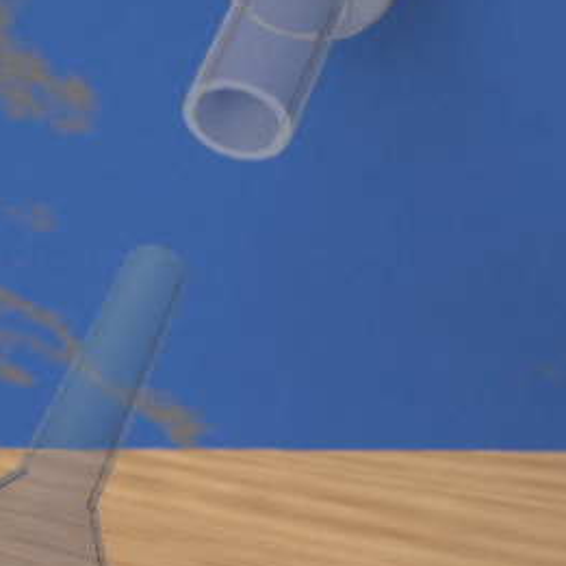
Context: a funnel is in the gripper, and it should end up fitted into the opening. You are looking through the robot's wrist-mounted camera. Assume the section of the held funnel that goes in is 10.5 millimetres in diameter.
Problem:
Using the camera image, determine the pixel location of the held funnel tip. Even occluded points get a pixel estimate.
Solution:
[159, 265]

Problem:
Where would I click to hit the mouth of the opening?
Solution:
[236, 120]

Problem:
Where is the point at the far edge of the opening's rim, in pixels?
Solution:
[224, 146]

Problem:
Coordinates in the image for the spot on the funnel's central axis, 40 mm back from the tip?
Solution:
[41, 520]

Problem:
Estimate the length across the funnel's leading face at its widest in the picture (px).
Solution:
64 px

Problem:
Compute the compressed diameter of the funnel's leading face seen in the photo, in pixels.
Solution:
35 px

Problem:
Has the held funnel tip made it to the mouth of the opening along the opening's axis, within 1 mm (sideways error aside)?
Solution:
No

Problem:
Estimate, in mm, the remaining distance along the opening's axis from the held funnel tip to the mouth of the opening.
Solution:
25.0 mm

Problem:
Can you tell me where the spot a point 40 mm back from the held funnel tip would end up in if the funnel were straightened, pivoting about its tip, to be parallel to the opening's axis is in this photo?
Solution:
[41, 520]

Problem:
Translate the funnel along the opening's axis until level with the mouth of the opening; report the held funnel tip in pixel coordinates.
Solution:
[221, 131]

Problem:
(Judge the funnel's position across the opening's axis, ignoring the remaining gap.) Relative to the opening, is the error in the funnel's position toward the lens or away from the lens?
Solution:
Away from the lens

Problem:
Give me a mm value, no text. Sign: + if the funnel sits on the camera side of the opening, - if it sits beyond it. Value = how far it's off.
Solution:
-3.3

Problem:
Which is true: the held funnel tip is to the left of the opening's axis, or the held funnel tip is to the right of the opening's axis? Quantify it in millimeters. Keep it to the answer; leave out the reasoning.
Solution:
Left, 1.2 mm

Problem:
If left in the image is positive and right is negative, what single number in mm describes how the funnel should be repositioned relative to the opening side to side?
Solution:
-1.2 mm

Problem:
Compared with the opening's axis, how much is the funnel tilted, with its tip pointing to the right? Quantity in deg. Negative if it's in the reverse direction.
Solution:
0
